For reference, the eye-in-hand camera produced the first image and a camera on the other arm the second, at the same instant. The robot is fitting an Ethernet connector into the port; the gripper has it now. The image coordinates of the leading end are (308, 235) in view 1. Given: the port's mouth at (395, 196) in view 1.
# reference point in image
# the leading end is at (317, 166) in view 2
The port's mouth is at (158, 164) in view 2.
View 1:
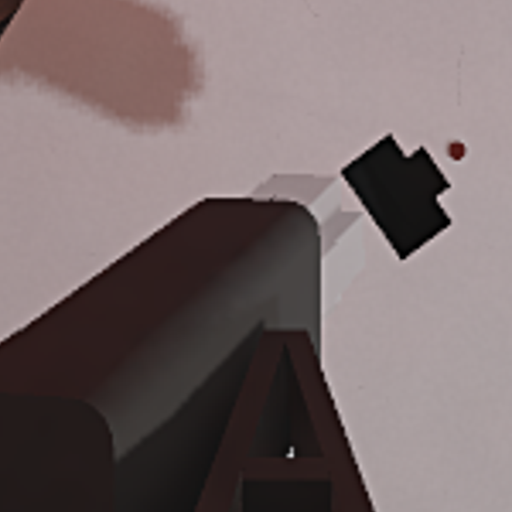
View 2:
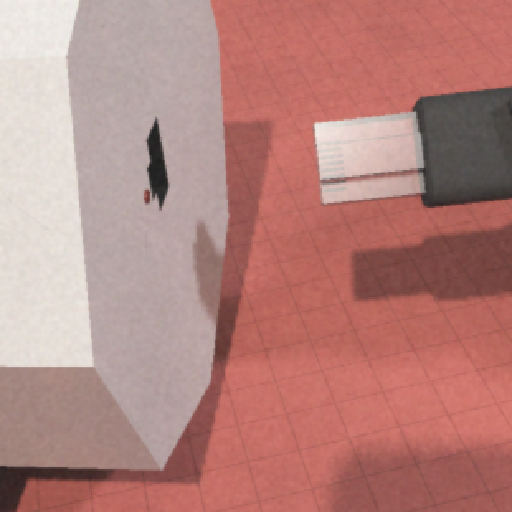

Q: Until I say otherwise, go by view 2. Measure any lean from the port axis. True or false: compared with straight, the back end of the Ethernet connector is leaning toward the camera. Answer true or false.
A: false
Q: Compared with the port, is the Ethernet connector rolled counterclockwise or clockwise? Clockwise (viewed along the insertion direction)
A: clockwise
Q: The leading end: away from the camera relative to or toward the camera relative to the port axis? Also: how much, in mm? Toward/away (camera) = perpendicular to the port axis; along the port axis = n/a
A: away, 5.1 mm
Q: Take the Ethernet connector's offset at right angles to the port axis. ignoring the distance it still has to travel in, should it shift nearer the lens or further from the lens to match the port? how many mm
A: nearer the lens, 5.1 mm
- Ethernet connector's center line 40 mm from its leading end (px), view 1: (118, 426)
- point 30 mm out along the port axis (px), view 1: (348, 257)
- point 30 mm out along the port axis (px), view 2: (366, 159)
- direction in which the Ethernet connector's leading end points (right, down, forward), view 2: [-0.99, 0.11, 0.06]
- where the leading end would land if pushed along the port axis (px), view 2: (167, 169)
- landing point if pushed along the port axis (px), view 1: (350, 193)
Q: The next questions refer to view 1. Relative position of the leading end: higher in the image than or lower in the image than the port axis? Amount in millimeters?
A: higher, 0.3 mm
